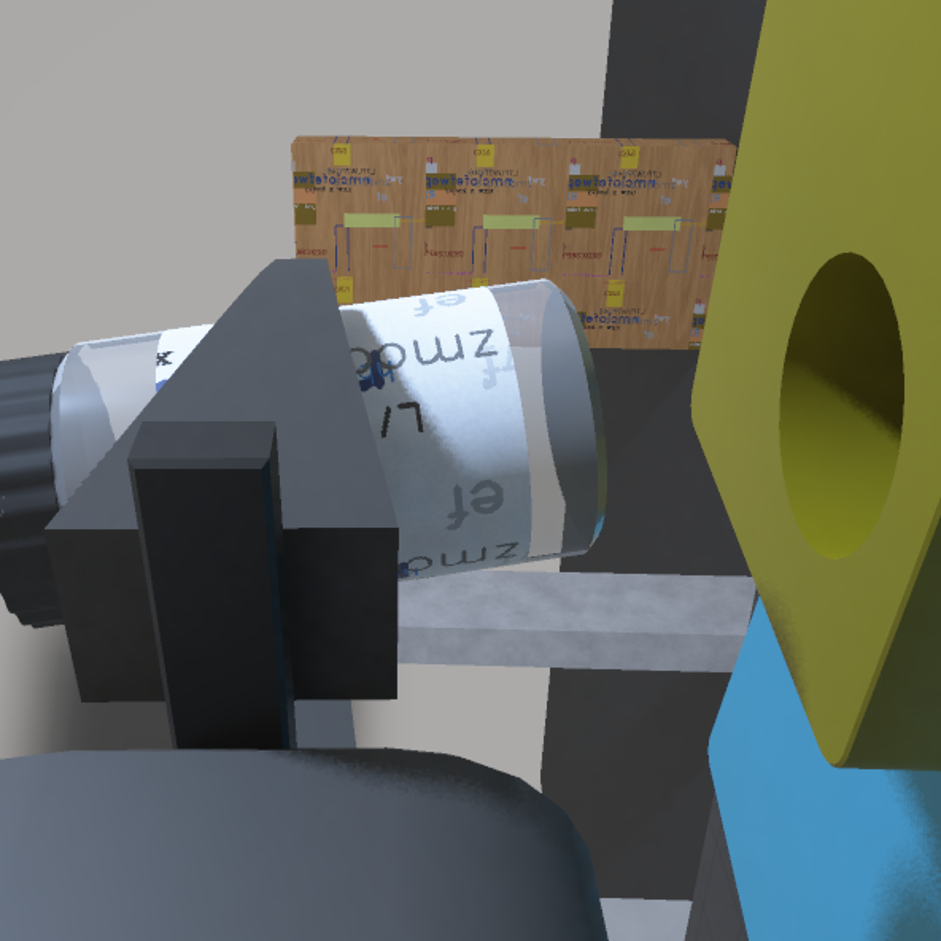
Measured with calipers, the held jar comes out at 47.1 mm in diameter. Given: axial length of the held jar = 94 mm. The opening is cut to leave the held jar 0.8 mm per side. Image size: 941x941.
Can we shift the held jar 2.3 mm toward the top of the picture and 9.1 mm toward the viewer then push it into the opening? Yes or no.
No. Tilt the held jar's tail end 9 deg toward the top of the picture and 5 deg away from the viewer, pivoting on its leading end. Then make that move, and push it straight in.
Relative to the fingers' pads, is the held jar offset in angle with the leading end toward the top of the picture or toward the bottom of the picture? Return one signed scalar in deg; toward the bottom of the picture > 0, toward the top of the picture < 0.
-6
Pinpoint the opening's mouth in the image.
(832, 407)
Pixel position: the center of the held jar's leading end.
(570, 416)
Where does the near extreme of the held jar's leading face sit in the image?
(602, 415)
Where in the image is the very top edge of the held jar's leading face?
(554, 290)
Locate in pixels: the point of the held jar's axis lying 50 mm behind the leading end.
(280, 457)
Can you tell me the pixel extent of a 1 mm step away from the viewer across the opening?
2.5
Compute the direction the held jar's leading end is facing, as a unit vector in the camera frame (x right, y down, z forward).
[0.99, -0.14, 0.04]
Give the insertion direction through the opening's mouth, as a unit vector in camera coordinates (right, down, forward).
[1.00, 0.02, -0.04]
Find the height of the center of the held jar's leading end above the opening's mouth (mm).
40.4 mm
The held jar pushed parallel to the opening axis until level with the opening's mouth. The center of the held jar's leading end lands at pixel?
(810, 420)
